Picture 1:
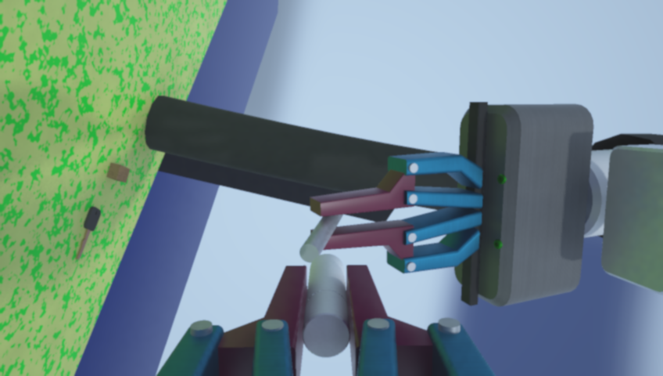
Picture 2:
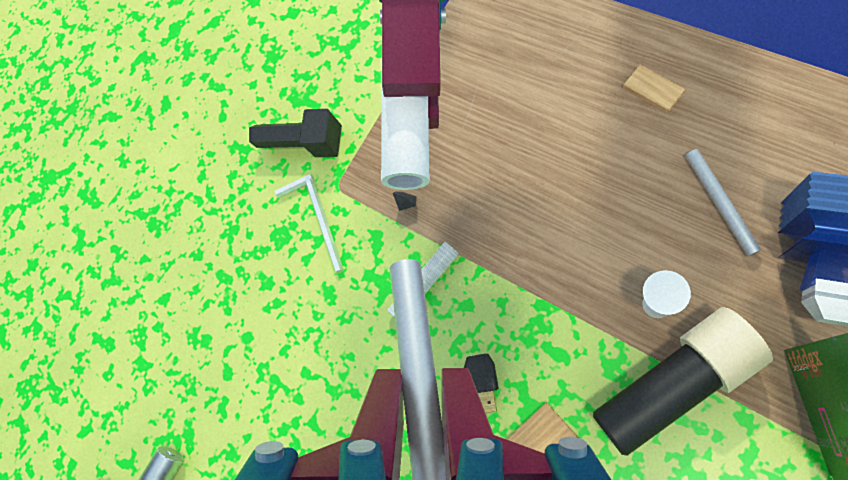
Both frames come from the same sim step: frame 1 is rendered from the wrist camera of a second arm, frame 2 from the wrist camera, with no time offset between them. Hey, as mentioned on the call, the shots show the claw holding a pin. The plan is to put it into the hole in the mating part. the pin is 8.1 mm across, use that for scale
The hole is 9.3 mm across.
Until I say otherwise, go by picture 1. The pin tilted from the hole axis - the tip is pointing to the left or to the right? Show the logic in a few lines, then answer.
Tip at (309, 253)
30 mm back along its center line: (326, 226)
If it were straight, that would be at (311, 233)
The difference has a component of 14.0 px to the right
At about 2.16 px/mm, that's 14.0 / 2.16 = 6.5 mm
Its rear end leans asin(6.5 / 30) = 13° that way, so its tip points to the left
=> Left
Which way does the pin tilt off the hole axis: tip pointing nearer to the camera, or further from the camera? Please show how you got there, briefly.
Tip at (309, 253)
30 mm back along its center line: (326, 226)
If it were straight, that would be at (311, 233)
The difference has a component of 8.1 px nearer to the camera
At about 2.1 px/mm, that's 8.1 / 2.1 = 3.9 mm
Its rear end leans asin(3.9 / 30) = 7° that way, so its tip points further from the camera
=> Further
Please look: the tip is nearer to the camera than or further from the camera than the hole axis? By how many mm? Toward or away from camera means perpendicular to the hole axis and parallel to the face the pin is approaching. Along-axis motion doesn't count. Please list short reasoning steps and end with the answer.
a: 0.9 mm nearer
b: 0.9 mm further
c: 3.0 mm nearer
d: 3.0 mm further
Picture 1: tip at (309, 253), hole at (326, 270)
Picture 2: tip at (405, 266), hole at (405, 181)
Let g be the gap along the axis, d the offset away from picture 1's camera, and s the offset to the right in picture 1
s ≈ -7.2 mm
In picture 1 it looks 6.6 mm out along the axis: 0.34 g - 0.94 d - 0.06 s = 6.6
In picture 2 it looks 21.9 mm out along the axis: 0.94 g + 0.04 d - 0.35 s = 21.9
Solving: g = 20.6 mm, d = 0.9 mm
=> b
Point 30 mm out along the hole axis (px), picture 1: (327, 245)
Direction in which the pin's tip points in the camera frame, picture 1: [-0.22, 0.28, -0.93]
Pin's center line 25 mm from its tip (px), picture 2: (416, 360)
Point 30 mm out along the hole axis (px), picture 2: (406, 297)
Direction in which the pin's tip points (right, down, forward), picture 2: [-0.12, -0.88, 0.47]
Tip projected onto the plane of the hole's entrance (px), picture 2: (404, 191)
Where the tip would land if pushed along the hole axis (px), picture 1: (306, 271)
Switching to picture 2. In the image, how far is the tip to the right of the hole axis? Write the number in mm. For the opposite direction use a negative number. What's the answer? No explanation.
-0.2
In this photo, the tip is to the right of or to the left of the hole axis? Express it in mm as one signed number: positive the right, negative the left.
-0.2
